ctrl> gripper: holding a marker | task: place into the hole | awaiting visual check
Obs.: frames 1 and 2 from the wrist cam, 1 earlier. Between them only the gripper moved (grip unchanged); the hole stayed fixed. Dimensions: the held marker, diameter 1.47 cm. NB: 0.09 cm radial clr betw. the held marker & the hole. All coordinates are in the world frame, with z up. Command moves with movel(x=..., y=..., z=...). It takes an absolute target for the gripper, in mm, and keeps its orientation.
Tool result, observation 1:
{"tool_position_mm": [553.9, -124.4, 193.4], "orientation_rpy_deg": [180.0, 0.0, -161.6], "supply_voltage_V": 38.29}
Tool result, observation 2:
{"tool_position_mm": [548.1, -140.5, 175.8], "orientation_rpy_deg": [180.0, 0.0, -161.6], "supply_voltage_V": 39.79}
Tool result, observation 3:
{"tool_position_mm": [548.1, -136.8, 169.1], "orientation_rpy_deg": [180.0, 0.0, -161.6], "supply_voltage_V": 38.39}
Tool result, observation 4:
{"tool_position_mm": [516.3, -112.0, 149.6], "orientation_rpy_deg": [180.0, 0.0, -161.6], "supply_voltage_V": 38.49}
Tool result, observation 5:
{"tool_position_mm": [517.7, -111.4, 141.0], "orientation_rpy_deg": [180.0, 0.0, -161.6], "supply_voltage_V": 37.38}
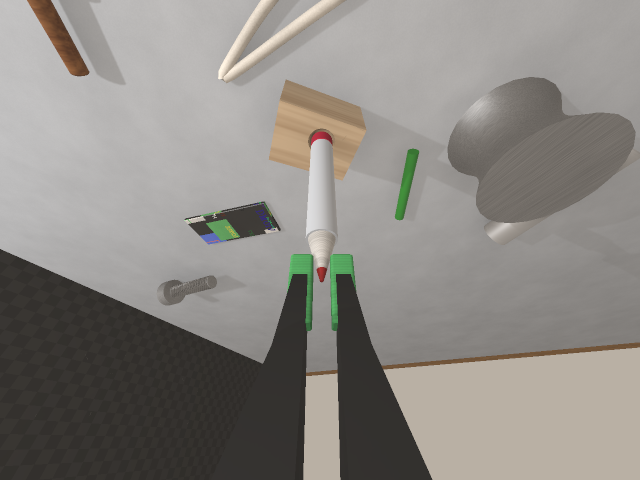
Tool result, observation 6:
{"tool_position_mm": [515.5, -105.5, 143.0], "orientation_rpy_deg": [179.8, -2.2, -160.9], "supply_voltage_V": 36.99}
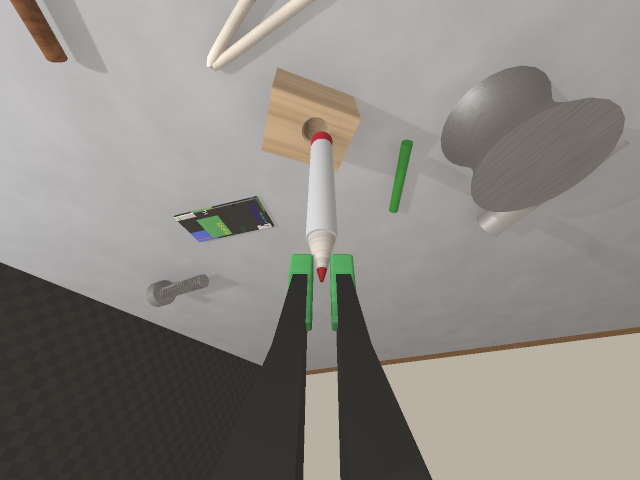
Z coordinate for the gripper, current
143.0
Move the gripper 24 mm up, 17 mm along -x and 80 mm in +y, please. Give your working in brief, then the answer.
Now at [515.5, -105.5, 143.0]
Move by [-17.0, 80.0, 24.0]
x: 515.5 - 17.0 = 498.5
y: -105.5 + 80.0 = -25.5
z: 143.0 + 24.0 = 167.0
=> movel(x=498.5, y=-25.5, z=167.0)
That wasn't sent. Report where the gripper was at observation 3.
[548.1, -136.8, 169.1]
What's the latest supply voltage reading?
36.99 V
